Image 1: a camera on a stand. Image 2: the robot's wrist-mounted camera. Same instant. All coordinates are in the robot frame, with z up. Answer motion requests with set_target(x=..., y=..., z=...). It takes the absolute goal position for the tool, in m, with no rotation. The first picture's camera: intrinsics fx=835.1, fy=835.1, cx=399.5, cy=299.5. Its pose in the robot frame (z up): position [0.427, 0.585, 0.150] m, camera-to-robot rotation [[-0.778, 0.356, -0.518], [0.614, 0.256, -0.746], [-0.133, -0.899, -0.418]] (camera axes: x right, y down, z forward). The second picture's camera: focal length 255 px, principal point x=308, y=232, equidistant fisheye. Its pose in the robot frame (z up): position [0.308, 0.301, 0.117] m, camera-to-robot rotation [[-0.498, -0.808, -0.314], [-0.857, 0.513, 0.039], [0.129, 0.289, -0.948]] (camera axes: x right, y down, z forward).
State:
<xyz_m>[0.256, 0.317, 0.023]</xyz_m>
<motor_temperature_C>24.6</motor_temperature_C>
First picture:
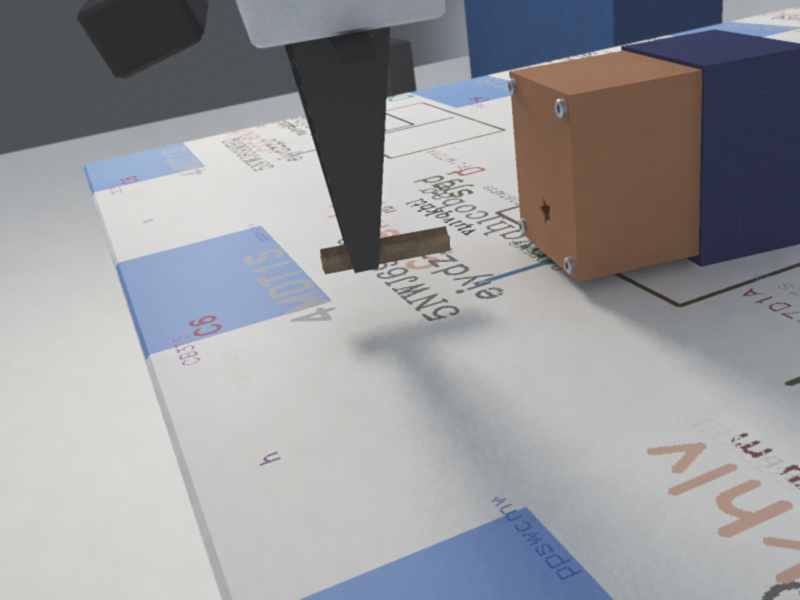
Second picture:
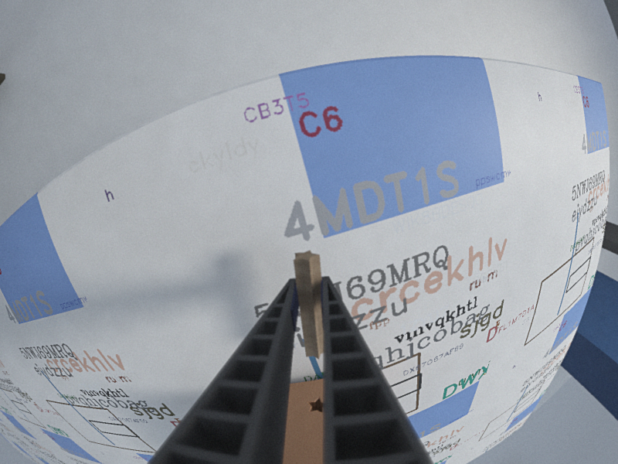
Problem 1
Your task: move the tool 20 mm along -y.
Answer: set_target(x=0.256, y=0.297, z=0.023)
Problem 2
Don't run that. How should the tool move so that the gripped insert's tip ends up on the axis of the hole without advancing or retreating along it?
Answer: set_target(x=0.257, y=0.319, z=0.027)
